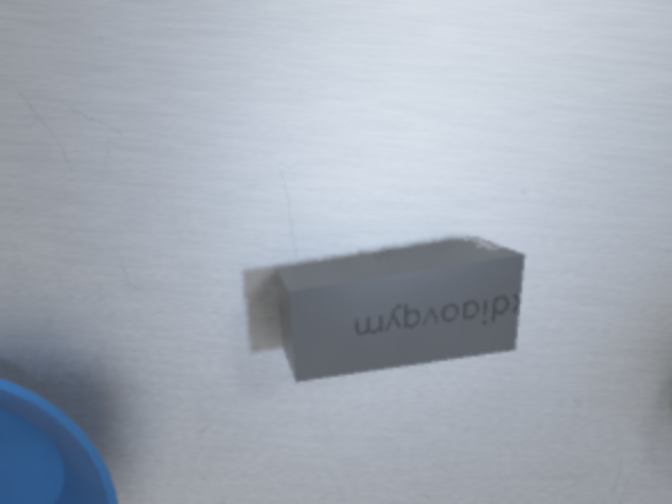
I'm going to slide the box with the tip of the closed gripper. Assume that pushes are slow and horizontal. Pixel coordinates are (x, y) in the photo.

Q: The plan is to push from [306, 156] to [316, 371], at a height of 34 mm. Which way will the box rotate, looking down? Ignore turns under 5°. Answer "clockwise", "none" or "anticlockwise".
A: anticlockwise
